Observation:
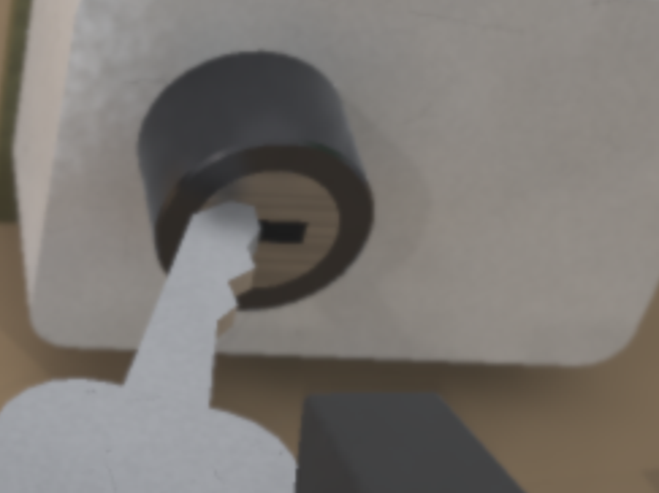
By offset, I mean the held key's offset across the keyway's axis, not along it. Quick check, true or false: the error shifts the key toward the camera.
True
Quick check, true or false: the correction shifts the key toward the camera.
False
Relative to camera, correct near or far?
Far
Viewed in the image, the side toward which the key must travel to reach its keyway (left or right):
Right
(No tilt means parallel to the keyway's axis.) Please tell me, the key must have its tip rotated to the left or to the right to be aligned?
To the left.
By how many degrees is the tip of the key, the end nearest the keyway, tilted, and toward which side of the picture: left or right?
20° to the right
